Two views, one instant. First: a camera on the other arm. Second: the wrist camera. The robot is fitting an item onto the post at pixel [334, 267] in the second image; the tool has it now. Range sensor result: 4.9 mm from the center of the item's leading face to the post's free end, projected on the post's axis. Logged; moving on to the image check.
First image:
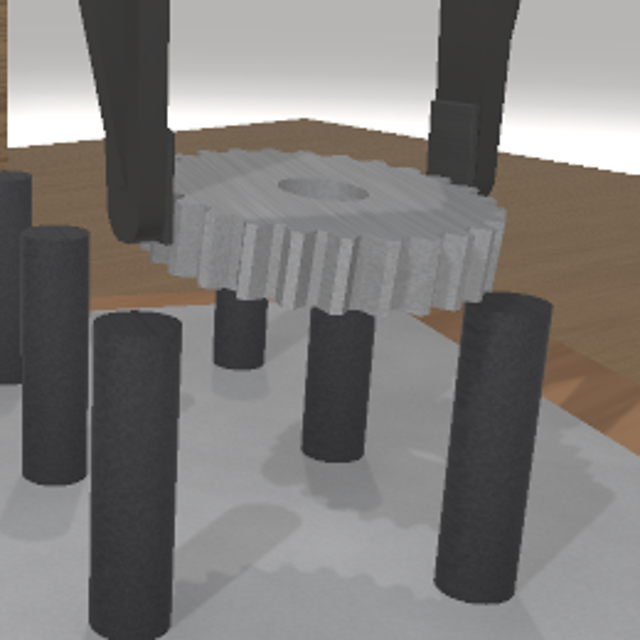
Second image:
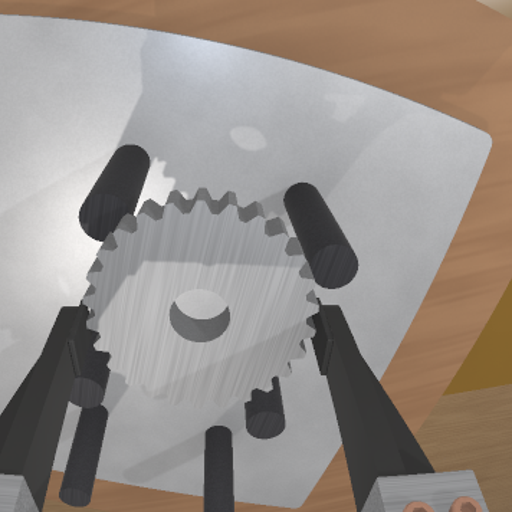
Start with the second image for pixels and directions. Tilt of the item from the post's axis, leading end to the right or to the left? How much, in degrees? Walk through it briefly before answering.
Leading end at (201, 295)
10 mm back along its center line: (199, 315)
If it were straight, that would be at (201, 318)
The difference has a component of 0.6 px to the left
At about 4.51 px/mm, that's 0.6 / 4.51 = 0.1 mm
Its back end leans asin(0.1 / 10) = 1° that way, so its leading end points to the right
Answer: right, 1 deg
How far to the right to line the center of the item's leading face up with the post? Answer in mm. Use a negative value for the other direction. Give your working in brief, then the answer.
Leading end at (201, 295), post at (334, 267)
Gap along the axis ≈ 4.9 mm
Pushed straight on, it lands at (201, 284)
Its miss has a component of 134.0 px to the left
Scale that way ≈ 4.1 px/mm
Offset = 134.0 / 4.1 = 32.7 mm
Answer: 32.7
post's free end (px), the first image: (137, 323)
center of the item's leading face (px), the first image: (313, 256)
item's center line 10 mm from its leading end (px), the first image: (322, 191)
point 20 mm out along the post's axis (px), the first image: (141, 178)
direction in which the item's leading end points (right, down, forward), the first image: [-0.07, 0.92, 0.38]
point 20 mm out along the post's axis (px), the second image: (354, 312)
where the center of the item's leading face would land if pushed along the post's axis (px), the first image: (310, 288)
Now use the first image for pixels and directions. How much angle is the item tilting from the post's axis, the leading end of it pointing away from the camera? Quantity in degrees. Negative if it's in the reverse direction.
3
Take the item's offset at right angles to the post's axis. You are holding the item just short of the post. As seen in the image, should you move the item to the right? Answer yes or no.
No
